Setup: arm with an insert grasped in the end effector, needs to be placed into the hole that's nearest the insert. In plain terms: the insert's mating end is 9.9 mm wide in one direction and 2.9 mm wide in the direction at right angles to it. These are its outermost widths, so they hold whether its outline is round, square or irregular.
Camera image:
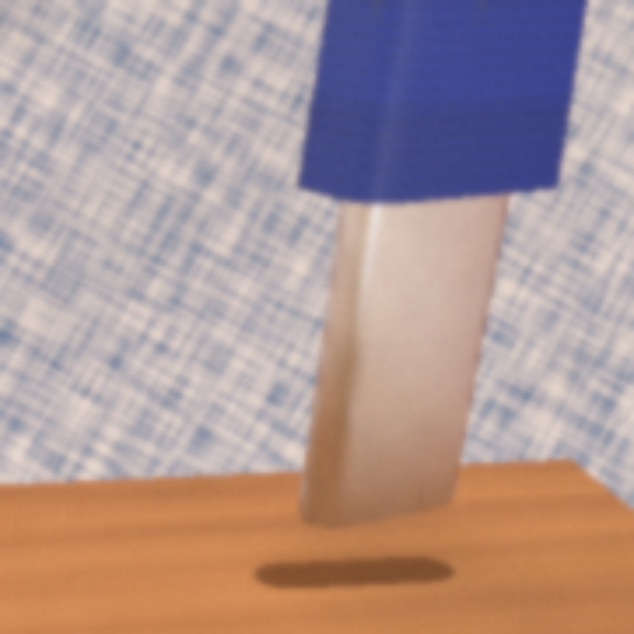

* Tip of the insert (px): (376,509)
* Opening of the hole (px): (353,572)
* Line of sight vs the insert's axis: 71°
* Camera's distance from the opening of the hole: 9.5 cm
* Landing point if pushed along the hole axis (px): (370,559)
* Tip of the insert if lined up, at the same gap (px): (359,521)

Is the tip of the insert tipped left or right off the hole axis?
Left

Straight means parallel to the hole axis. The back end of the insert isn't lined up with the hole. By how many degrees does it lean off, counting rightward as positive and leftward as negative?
+3°

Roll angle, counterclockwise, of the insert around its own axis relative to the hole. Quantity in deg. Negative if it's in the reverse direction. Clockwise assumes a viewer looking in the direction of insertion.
+25

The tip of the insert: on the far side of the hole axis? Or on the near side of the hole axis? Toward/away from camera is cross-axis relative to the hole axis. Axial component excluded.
Far side
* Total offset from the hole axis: 2.2 mm
